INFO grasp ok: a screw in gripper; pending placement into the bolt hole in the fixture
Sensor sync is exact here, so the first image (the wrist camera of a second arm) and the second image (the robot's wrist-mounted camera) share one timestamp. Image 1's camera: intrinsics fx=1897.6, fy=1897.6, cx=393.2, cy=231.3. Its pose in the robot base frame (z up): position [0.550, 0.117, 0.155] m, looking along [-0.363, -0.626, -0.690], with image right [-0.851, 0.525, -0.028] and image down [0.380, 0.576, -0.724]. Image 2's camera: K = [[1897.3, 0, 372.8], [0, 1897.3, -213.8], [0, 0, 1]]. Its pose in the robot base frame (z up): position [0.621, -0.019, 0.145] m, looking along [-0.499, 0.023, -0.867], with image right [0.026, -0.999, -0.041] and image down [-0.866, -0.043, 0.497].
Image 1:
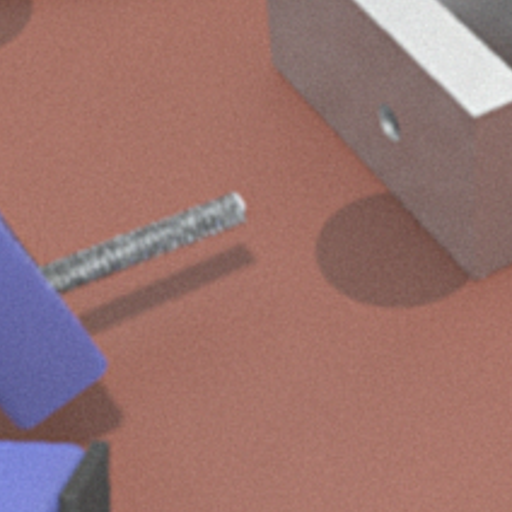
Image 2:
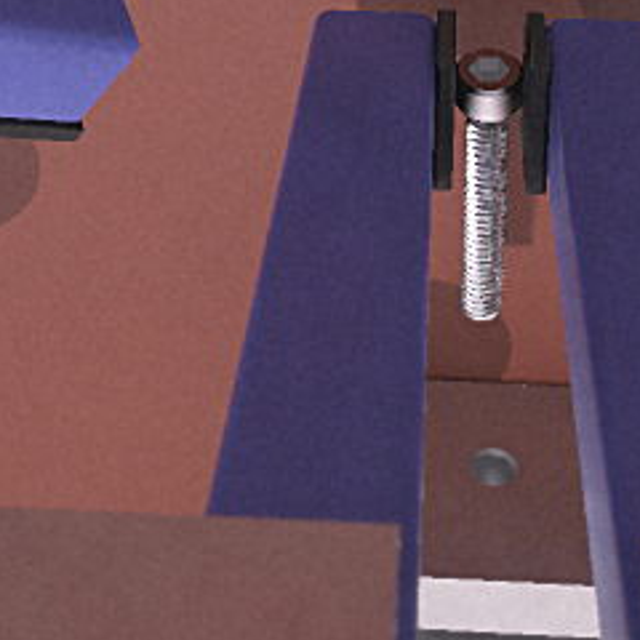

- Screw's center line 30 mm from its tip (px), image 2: (489, 75)

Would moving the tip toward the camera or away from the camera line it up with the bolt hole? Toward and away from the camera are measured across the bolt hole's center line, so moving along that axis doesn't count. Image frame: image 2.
Toward
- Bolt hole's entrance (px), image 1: (389, 121)
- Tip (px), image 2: (481, 305)
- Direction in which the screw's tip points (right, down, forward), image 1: [0.83, -0.34, 0.44]
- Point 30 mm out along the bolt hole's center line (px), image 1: (159, 218)

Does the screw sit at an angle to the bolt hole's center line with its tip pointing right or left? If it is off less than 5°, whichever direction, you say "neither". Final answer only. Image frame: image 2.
neither

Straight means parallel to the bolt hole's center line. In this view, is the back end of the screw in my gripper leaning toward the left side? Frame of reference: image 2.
Yes
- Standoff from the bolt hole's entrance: 21.4 mm
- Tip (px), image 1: (238, 207)
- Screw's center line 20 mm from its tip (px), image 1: (77, 270)

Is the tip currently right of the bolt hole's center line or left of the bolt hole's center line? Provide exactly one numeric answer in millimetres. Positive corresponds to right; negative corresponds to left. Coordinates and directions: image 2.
-2.4

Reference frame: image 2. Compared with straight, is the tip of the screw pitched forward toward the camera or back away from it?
The tip is pitched back away from the camera.

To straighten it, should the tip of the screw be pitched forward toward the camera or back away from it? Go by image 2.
The tip should be pitched forward toward the camera.
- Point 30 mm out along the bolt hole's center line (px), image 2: (511, 247)
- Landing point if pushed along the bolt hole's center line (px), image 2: (470, 458)
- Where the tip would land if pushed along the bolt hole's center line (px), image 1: (400, 139)
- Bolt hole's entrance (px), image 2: (493, 466)
